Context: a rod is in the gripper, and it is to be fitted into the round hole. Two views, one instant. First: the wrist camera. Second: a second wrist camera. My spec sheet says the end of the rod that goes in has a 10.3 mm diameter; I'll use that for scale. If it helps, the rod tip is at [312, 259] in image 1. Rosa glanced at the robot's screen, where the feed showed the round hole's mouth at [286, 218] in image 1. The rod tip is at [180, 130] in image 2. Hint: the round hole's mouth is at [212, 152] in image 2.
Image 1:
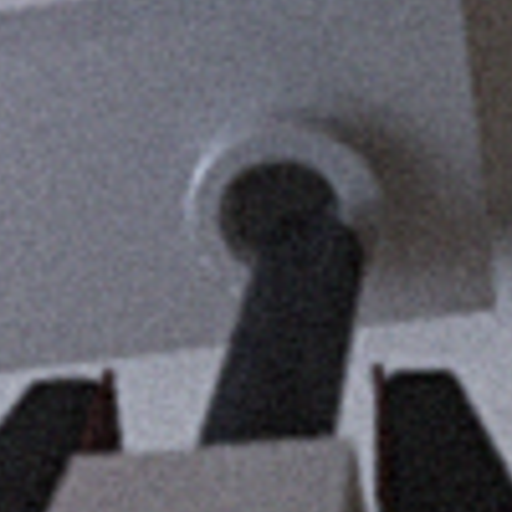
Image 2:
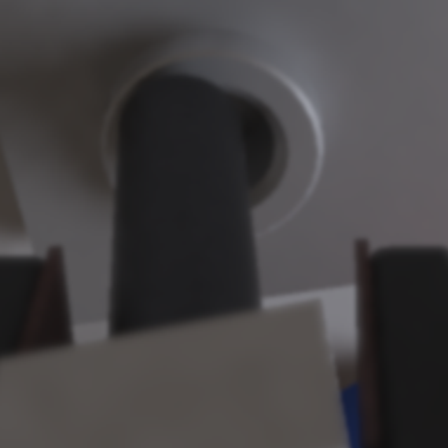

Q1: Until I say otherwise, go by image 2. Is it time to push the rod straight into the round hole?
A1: No. Swing the rod's tail end 4 degrees left, pivoting on its tip. Shift the rod 3 mm right and 3 mm away from the camera. Then push it straight in.
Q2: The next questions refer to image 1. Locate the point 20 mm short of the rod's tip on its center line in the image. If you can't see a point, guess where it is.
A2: [283, 376]
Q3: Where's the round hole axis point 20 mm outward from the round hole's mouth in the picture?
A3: [273, 326]
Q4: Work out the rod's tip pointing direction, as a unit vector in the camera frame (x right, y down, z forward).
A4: [0.09, -0.47, 0.88]
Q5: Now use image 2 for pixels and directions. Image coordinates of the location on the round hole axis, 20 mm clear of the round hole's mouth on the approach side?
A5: [199, 282]
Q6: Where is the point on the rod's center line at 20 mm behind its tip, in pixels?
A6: [184, 257]
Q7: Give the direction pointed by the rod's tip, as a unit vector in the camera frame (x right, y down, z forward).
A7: [-0.11, -0.45, 0.89]
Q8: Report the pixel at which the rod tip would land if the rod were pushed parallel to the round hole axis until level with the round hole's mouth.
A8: [181, 118]
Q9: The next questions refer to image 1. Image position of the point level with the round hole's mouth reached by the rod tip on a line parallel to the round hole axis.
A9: [313, 249]
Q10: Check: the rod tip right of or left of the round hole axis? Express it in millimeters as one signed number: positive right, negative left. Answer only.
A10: 3
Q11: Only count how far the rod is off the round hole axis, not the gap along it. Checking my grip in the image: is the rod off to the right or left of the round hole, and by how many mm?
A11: Right, 3 mm
